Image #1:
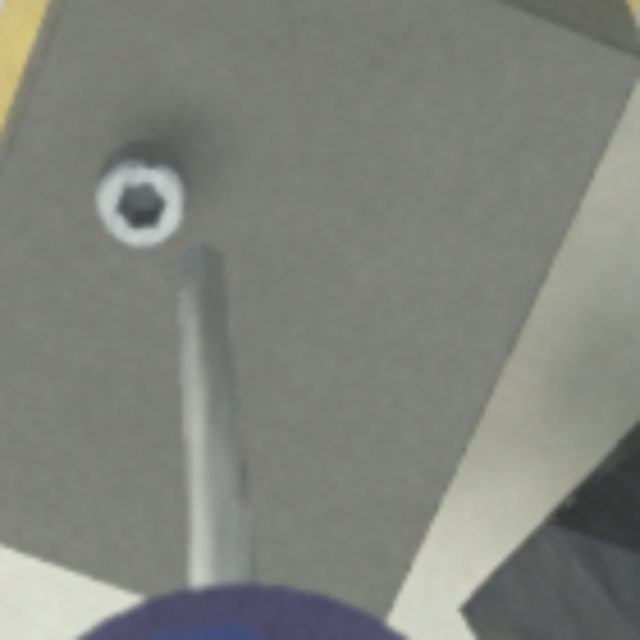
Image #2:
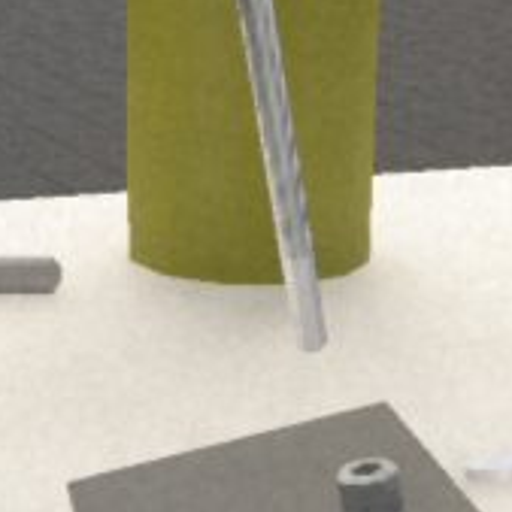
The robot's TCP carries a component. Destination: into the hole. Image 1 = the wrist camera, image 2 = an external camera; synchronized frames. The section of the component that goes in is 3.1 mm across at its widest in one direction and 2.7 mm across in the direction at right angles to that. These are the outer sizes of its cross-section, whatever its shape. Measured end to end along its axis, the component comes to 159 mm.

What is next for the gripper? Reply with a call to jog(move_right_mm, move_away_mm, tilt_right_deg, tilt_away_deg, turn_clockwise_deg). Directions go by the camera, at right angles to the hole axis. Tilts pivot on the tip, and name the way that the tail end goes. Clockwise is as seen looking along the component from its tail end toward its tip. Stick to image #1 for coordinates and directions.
jog(-4.2, 1.6, -2, 5, 23)
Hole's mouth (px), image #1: [141, 206]
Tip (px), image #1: [201, 265]
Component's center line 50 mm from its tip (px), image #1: [219, 523]
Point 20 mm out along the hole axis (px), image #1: [130, 310]
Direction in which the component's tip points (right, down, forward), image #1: [-0.04, -0.40, 0.92]
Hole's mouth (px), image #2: [365, 468]
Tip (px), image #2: [312, 346]
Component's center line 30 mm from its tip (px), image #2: [263, 52]
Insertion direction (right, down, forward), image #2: [0.17, 0.92, 0.36]
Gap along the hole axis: 0.015 m
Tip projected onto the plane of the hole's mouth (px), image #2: [338, 486]
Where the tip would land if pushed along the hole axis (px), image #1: [205, 189]
